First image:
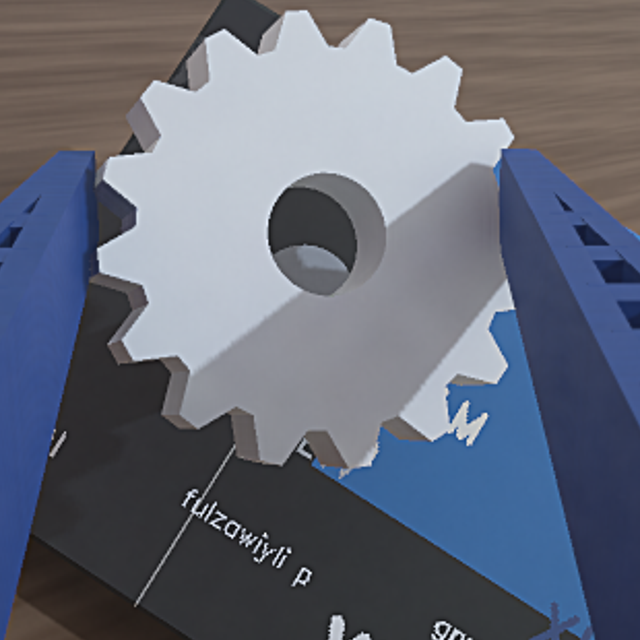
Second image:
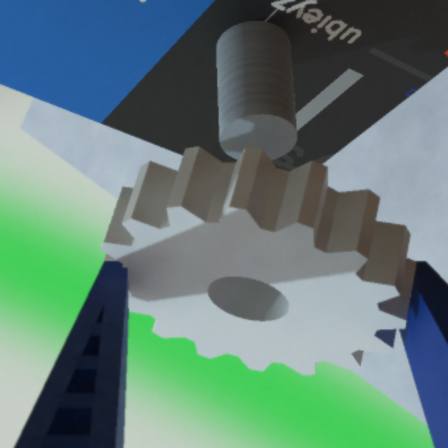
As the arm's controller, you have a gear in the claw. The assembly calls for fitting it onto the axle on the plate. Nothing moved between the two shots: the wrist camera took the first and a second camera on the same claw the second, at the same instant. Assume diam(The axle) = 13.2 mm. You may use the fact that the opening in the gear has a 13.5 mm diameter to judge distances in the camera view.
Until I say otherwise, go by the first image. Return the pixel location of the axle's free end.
[303, 296]

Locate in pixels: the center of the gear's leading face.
[301, 244]

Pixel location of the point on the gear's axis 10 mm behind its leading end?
[324, 235]

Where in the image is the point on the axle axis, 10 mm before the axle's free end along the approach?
[303, 290]

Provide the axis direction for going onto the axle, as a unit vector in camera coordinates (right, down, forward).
[-0.01, 0.19, 0.98]

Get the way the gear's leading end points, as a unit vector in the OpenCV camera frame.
[-0.27, 0.18, 0.95]

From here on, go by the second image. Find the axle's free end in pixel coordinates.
[258, 139]

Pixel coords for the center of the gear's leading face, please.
[262, 243]

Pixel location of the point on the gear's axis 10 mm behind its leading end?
[249, 293]

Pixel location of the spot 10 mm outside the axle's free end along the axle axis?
[261, 187]

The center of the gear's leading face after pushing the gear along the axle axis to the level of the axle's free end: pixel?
[257, 156]

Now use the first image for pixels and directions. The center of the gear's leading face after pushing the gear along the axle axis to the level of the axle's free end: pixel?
[301, 259]

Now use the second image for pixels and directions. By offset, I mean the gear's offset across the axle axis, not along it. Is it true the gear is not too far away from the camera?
No

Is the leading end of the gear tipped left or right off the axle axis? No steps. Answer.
Right

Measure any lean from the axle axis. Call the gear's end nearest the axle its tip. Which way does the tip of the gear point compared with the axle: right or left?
Right
